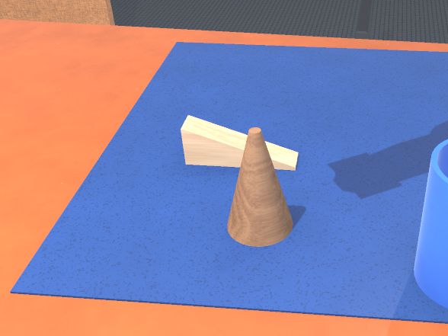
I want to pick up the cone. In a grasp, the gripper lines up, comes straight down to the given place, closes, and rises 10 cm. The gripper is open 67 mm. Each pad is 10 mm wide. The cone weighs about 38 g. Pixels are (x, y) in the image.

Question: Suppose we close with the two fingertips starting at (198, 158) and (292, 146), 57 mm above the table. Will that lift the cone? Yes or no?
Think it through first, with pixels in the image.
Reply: Way in: clear.
The fingers overlap it by 9 mm from their tips.
They meet a corner or a slope.
That's too steep for friction to hold.
Answer: No
